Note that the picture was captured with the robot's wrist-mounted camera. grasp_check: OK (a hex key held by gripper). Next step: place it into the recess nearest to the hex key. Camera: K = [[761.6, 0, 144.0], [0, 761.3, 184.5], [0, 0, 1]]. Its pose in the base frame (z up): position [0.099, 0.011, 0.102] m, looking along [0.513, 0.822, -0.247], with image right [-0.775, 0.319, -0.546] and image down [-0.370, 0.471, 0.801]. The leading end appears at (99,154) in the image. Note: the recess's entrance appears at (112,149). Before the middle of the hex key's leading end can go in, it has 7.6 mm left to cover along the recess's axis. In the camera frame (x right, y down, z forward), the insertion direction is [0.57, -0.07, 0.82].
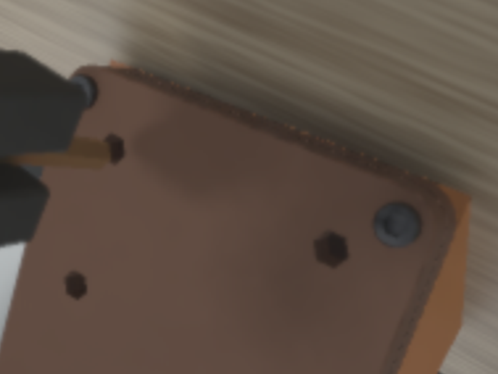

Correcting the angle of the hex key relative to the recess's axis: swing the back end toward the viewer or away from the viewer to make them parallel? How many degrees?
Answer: 4° away
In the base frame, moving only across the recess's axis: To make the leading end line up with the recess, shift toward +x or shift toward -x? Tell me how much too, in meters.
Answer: 0.0030 m +x
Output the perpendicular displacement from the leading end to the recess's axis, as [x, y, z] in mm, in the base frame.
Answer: [3.0, 0.2, 0.3]
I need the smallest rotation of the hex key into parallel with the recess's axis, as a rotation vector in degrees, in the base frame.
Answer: [-6, 1, 1]
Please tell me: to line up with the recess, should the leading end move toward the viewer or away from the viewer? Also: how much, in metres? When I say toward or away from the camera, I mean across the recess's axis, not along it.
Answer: 0.0029 m away
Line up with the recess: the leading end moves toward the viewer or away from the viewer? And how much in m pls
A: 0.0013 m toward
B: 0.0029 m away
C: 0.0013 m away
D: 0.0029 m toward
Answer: B
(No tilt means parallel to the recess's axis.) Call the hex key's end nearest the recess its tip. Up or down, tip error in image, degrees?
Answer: Down 5°
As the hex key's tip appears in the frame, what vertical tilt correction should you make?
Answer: Tip tilted up
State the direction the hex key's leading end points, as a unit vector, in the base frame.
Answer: [0.03, 0.88, -0.48]
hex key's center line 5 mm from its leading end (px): (82,152)
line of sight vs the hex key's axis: 35°
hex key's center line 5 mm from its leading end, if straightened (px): (80,155)
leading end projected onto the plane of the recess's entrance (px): (125,152)
